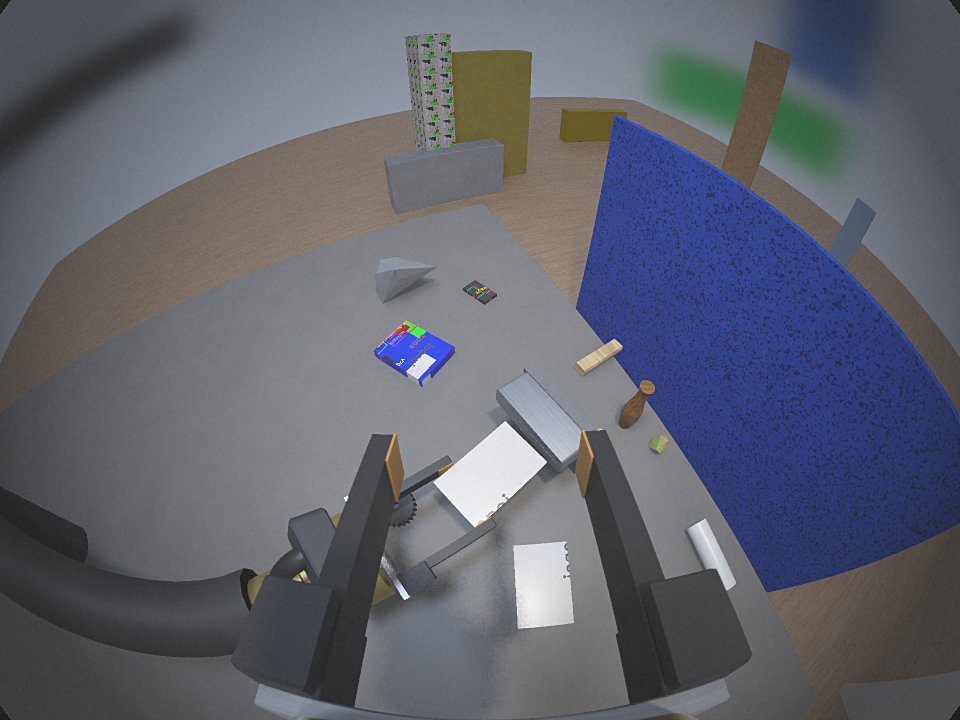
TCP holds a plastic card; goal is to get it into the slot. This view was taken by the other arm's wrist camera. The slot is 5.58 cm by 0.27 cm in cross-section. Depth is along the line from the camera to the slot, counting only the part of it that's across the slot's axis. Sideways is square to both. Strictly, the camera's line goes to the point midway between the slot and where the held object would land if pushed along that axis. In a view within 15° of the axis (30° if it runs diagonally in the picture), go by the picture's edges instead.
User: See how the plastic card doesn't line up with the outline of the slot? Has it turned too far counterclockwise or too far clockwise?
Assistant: clockwise
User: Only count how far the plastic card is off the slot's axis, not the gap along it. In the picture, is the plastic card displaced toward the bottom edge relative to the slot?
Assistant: No
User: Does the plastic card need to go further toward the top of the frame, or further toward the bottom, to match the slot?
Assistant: Further toward the bottom
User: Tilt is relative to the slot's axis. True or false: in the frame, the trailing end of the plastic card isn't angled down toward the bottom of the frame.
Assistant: False
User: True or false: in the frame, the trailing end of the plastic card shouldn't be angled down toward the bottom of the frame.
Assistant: True
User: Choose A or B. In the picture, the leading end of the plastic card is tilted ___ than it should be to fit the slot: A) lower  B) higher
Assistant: B
